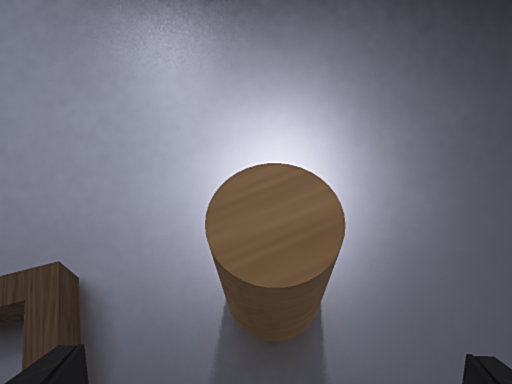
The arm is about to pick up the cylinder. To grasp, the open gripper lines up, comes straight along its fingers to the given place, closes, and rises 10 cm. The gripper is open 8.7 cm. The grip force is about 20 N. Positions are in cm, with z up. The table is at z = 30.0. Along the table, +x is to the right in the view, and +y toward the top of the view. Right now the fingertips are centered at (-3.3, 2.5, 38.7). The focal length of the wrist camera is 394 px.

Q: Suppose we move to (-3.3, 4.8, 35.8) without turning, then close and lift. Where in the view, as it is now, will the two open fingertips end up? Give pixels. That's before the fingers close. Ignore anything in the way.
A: (138, 300) and (404, 306)

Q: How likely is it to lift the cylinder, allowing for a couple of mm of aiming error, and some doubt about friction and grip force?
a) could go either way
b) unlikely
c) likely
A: b

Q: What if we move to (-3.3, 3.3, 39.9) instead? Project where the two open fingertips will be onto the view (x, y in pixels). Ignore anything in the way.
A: (75, 314) and (473, 323)

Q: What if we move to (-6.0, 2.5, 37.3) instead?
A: (7, 374) and (333, 383)
